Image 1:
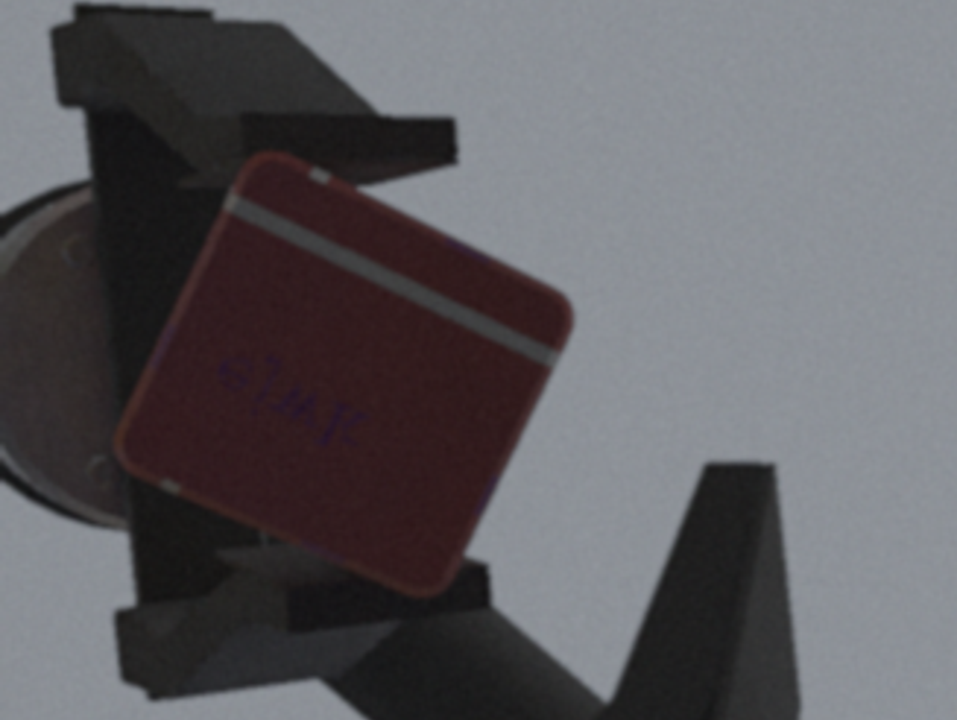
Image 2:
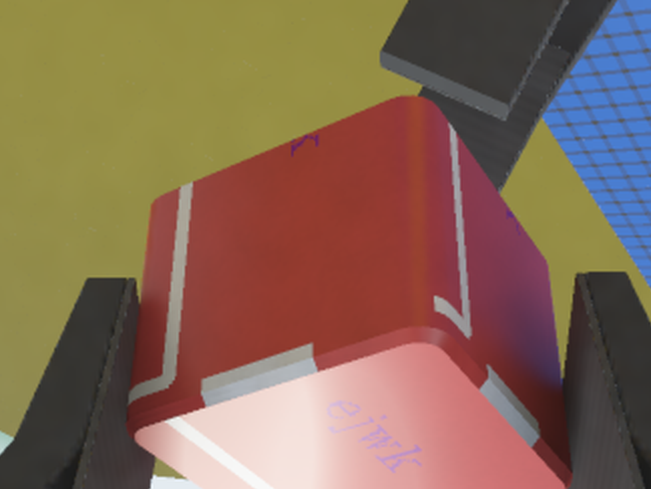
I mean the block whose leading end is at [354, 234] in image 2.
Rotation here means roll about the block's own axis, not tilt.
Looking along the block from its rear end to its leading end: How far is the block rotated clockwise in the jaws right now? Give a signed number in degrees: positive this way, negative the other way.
-29.1
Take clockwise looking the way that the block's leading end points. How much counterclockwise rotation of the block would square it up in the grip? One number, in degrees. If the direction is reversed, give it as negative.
-29.1
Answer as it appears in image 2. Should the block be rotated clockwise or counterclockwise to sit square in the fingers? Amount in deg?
29.1° clockwise
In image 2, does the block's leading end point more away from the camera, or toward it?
Away
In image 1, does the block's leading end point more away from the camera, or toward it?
Toward
